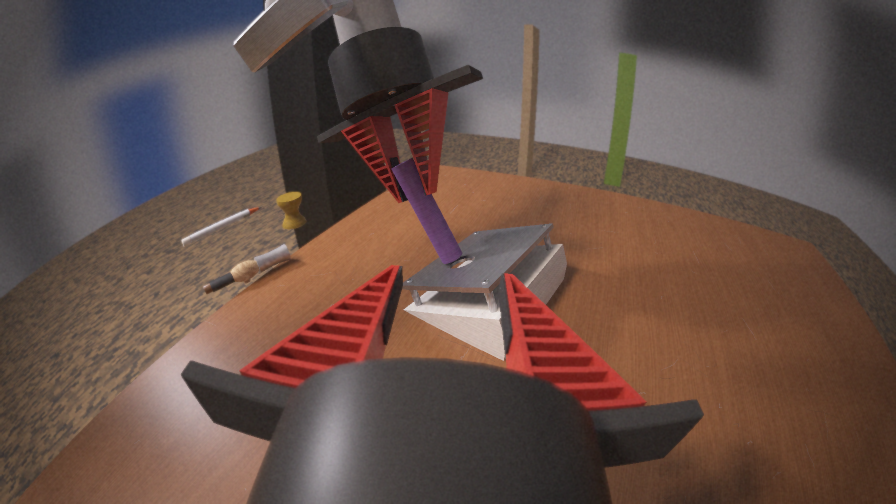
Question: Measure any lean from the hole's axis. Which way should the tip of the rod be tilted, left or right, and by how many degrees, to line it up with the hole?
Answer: Left, 8 degrees

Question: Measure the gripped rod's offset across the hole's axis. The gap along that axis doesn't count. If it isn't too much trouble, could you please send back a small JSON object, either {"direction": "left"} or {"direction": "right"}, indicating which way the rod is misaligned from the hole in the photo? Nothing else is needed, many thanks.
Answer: {"direction": "left"}

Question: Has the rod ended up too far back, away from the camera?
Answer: Yes

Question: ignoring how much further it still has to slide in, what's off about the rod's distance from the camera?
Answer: it's too far
